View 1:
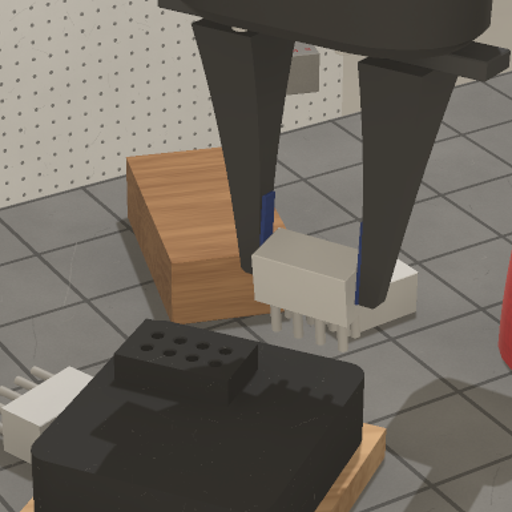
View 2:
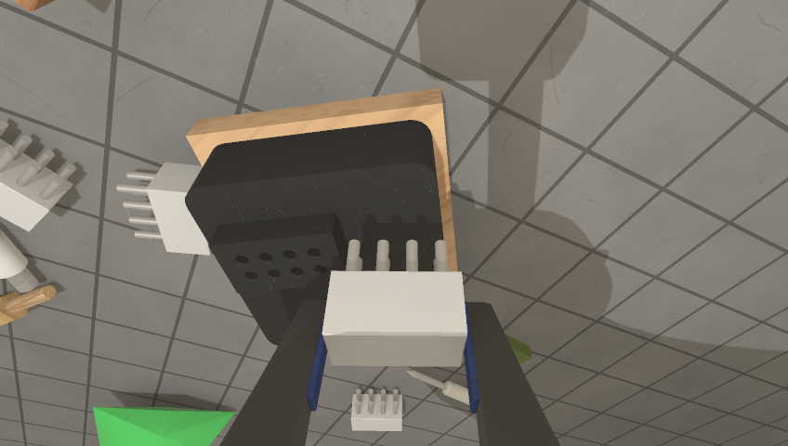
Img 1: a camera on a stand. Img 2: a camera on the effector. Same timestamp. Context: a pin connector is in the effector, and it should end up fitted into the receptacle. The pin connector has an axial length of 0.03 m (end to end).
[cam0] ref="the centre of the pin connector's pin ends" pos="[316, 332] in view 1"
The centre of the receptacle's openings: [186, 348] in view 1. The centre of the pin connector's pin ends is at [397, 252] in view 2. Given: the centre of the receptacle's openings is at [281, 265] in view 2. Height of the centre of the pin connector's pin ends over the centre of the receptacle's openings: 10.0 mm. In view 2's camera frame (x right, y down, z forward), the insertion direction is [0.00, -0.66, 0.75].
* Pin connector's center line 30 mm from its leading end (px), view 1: [311, 254]
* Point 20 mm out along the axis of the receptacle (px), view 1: [185, 294]
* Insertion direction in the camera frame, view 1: [-0.01, 0.88, 0.48]
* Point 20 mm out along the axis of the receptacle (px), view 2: [267, 315]
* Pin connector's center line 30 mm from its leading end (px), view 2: [395, 351]
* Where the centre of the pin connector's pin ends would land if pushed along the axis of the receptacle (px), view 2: [398, 228]
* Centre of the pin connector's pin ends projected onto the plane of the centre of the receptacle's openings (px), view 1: [315, 358]
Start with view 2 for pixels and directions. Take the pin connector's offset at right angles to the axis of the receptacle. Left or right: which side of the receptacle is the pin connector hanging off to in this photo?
right
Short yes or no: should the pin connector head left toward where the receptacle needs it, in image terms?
Yes
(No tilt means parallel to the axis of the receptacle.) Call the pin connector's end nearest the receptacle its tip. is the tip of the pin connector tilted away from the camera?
no
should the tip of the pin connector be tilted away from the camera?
yes
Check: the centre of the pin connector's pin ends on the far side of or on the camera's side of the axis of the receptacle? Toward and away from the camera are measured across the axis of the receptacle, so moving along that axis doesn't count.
Camera's side
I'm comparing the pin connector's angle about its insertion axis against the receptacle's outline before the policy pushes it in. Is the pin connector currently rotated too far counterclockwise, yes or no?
No.
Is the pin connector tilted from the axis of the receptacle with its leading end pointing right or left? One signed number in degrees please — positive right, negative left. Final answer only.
-1
